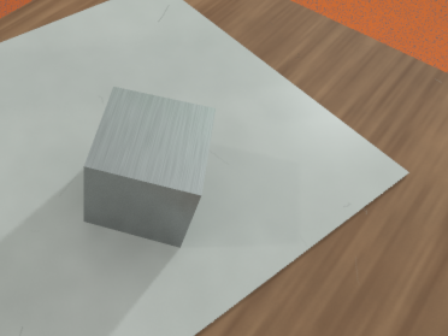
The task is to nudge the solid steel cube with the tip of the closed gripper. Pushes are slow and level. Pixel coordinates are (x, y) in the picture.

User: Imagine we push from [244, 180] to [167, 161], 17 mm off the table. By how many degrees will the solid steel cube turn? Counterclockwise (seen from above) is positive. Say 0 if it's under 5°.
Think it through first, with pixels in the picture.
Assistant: In the picture, it goes mostly left.
The center of mass is at [147, 167]. Projected to the push's height, it's at [145, 176].
The push's line passes above the center of mass.
Pushing left, above the center of mass, turns it counterclockwise.
Answer: 13
